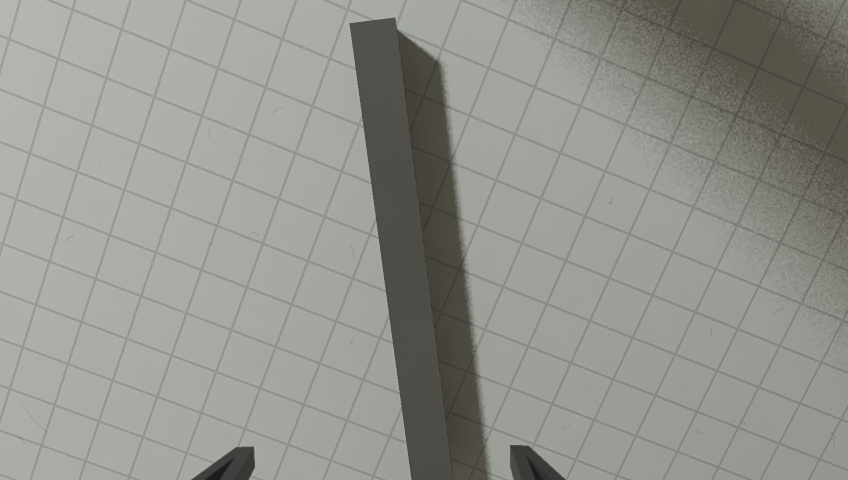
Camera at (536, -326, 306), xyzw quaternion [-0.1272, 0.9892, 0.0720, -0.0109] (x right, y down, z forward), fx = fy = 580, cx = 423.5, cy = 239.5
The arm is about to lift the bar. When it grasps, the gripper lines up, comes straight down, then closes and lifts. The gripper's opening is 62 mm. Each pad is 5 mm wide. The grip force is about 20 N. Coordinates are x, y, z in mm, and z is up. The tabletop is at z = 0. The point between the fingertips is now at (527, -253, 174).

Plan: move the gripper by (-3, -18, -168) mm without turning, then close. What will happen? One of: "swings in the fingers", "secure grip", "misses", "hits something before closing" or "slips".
secure grip
